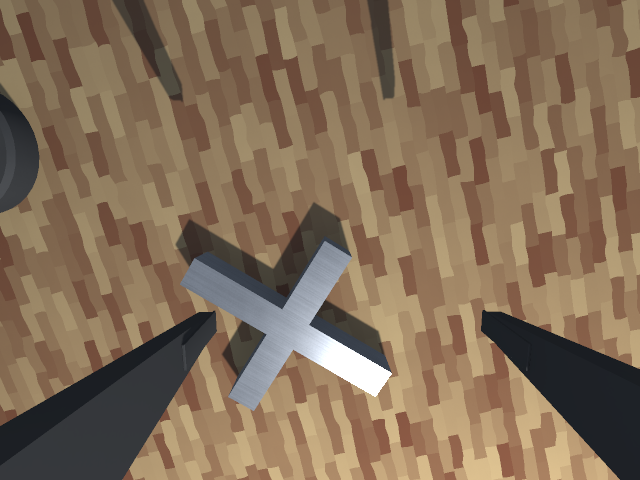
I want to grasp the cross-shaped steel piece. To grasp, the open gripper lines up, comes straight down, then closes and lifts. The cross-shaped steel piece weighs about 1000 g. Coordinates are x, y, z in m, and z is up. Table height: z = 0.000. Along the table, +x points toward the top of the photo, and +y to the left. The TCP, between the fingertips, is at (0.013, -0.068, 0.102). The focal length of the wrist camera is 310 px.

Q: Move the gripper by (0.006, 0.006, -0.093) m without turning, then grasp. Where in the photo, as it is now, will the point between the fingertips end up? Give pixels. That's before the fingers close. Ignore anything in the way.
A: (329, 259)

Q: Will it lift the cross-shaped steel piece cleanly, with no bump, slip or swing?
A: No
